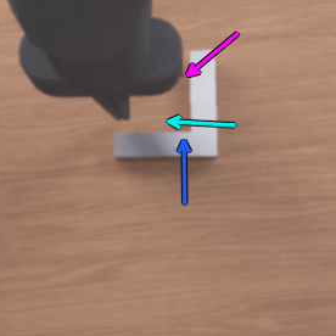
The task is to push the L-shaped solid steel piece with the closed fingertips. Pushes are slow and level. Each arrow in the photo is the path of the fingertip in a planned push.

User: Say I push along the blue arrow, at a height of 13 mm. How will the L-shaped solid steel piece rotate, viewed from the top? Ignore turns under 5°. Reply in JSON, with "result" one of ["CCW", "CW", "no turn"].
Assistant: {"result": "no turn"}
